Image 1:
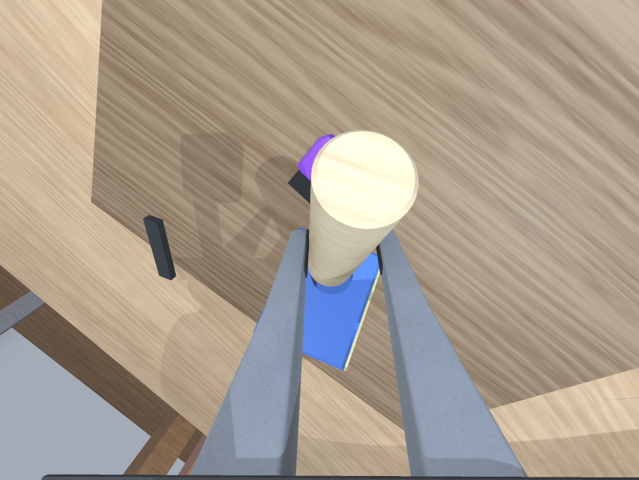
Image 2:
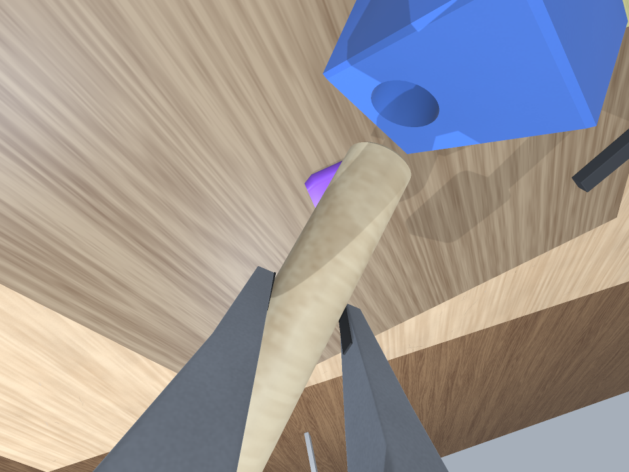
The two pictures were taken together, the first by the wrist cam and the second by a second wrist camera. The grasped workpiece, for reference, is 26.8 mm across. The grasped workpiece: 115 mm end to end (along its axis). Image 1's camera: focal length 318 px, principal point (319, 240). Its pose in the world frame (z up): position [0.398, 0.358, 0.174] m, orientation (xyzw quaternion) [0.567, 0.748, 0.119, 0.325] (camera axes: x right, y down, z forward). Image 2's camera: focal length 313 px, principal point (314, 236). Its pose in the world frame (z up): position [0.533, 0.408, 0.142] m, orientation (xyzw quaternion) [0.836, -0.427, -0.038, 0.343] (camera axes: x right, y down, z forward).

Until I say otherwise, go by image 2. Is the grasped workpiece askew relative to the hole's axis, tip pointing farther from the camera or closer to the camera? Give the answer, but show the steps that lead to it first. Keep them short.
If it were straight, the grasped workpiece would be seen about 65° from end-on
It's seen about 60° from end-on
Its rear end leans 65 - 60 = 5° closer to the camera, so its tip points farther from the camera
Answer: Farther
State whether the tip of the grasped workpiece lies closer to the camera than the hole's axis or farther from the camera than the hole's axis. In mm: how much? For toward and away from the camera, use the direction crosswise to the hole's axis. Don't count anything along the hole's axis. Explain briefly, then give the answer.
Image 2: tip at (380, 162), hole at (403, 105)
Image 1: tip at (330, 264), hole at (331, 273)
Let g be the gap along the axis, d the offset away from image 2's camera, and s the offset to the right in image 2
s ≈ -0.2 mm
In image 2 it looks 22.0 mm out along the axis: 0.83 g + 0.56 d = 22.0
In image 1 it looks 5.3 mm out along the axis: 0.23 g + 0.97 d - 0.12 s = 5.3
Solving: g = 27.2 mm, d = -1.0 mm
Answer: 1.0 mm closer
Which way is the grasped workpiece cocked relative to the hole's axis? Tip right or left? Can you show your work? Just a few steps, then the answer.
Tip at (380, 162)
50 mm back along its center line: (320, 272)
If it were straight, that would be at (332, 279)
The difference has a component of 13.3 px left
At about 2.72 px/mm, that's 13.3 / 2.72 = 4.9 mm
Its rear end leans asin(4.9 / 50) = 6° that way, so its tip points right
Answer: Right
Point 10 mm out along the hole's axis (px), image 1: (331, 269)
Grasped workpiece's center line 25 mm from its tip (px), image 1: (334, 254)
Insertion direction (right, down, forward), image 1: [0.08, 0.32, 0.94]
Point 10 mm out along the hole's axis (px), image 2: (395, 126)
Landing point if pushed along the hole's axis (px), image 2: (403, 104)
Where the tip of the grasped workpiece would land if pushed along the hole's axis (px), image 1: (332, 274)
